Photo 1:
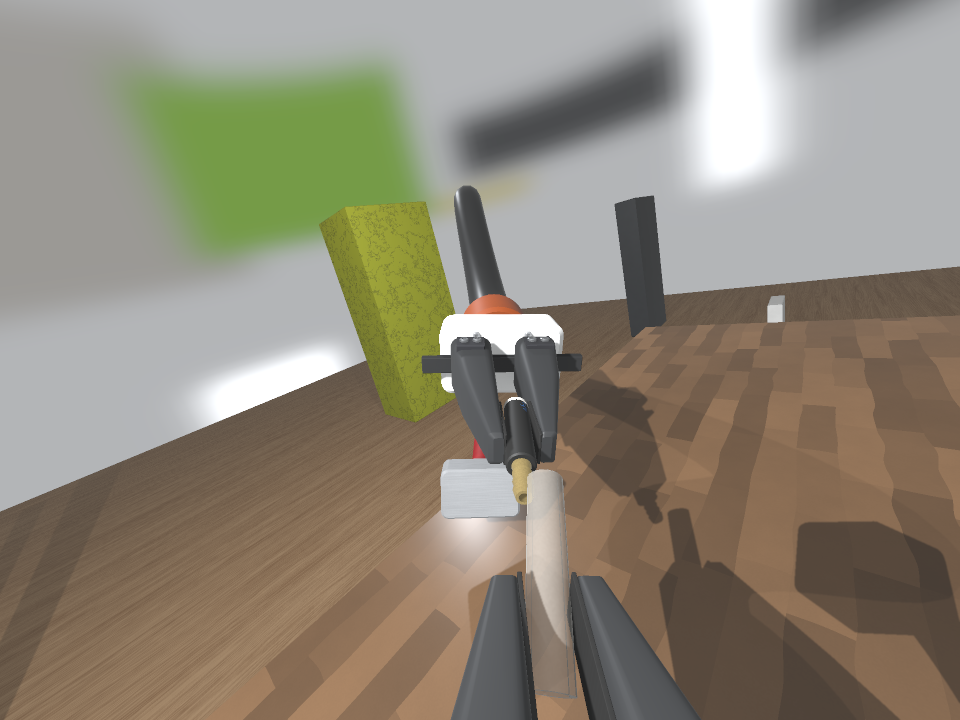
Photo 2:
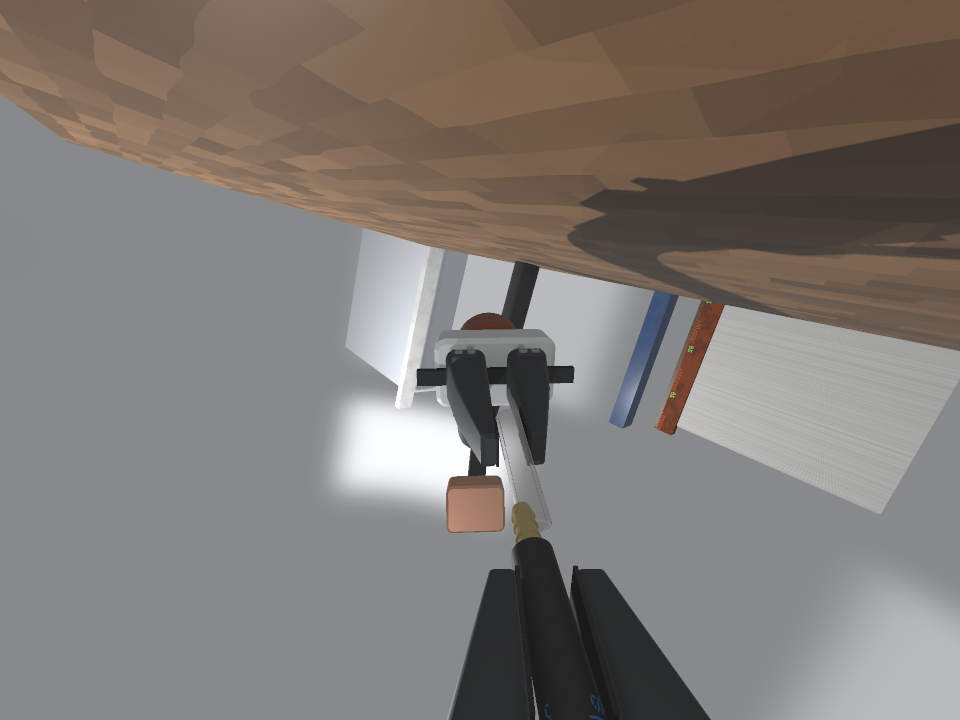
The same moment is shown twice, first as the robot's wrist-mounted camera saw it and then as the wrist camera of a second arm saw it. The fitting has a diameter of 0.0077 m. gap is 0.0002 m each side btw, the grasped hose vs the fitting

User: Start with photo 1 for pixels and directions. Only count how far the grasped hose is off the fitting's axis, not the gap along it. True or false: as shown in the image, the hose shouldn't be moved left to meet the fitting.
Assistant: False
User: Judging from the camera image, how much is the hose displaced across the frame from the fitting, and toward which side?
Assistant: 7.6 mm toward the right
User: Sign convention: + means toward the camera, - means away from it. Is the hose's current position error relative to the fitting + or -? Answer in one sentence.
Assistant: The error is +.
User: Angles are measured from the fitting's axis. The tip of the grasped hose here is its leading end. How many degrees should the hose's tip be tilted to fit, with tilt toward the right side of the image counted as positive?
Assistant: -7°
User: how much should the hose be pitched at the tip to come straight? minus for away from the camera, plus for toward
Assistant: -19°
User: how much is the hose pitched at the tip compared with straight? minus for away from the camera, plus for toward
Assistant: +19°
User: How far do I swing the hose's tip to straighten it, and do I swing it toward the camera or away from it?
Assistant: 19°, away from the camera
